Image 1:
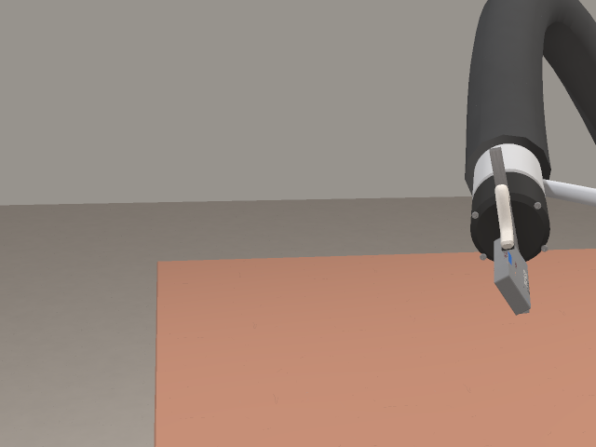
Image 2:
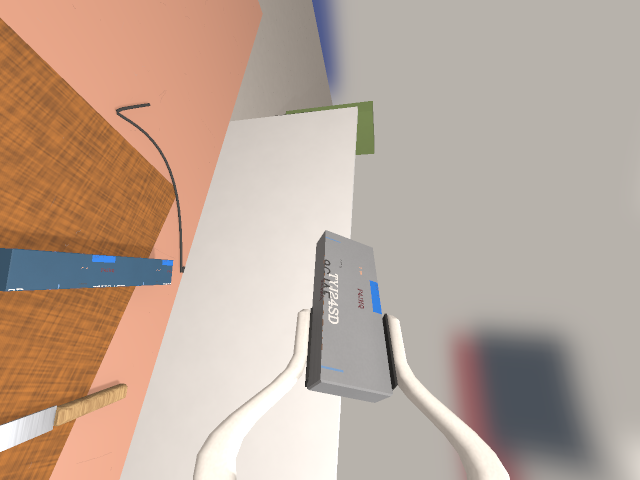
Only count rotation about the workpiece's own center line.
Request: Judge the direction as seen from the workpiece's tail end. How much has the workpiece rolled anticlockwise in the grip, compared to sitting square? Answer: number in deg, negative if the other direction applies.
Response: -21.2
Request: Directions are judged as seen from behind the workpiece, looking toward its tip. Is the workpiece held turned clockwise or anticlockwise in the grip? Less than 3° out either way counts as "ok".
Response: clockwise
